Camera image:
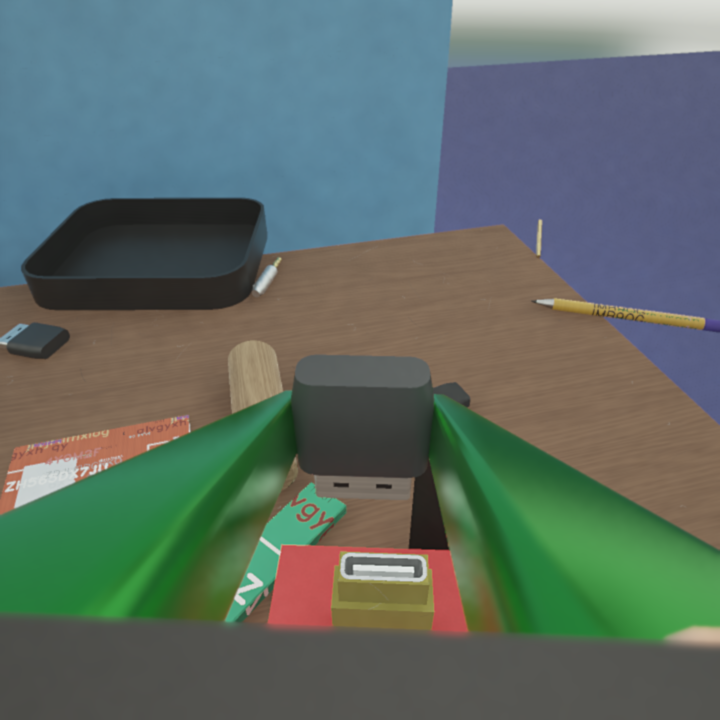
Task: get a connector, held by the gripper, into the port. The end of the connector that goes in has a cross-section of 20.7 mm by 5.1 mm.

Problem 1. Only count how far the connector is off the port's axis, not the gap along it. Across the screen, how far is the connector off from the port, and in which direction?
5 mm to the left
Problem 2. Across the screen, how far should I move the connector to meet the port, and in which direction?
5 mm to the right
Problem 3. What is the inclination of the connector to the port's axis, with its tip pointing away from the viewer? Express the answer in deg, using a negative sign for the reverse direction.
0
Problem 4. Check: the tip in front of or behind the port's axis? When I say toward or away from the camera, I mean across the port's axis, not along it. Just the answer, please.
in front
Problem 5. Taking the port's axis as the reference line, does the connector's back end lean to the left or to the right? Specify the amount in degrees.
0 degrees
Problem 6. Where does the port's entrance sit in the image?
(383, 567)
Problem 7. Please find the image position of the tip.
(363, 490)
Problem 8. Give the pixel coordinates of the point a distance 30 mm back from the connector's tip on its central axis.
(362, 388)
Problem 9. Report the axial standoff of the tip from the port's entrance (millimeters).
40 mm
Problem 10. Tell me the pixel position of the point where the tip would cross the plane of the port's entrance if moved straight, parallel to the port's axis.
(363, 585)
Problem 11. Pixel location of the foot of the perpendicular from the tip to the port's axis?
(387, 471)
